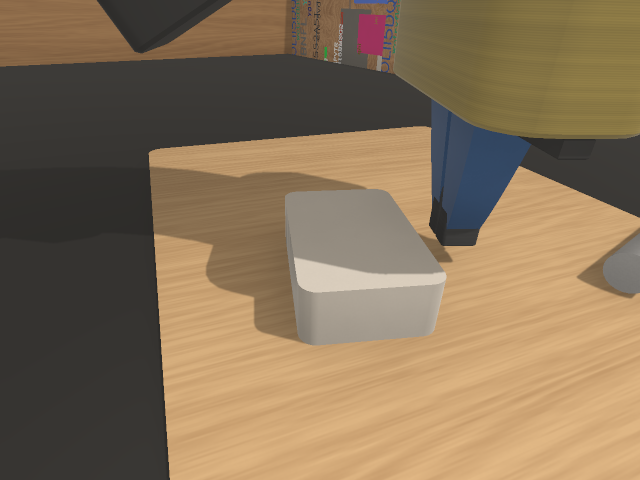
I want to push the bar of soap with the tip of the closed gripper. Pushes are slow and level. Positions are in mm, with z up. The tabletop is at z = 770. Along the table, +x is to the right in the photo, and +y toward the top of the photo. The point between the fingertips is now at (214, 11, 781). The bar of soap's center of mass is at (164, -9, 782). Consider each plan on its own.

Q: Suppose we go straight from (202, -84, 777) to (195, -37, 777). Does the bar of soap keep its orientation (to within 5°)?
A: No.

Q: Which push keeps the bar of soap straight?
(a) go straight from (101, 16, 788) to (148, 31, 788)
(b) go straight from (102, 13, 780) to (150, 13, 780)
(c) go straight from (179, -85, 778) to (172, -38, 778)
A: (c)

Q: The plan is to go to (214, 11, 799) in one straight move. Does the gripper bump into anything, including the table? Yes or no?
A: No

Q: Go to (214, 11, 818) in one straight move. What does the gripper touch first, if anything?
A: Nothing
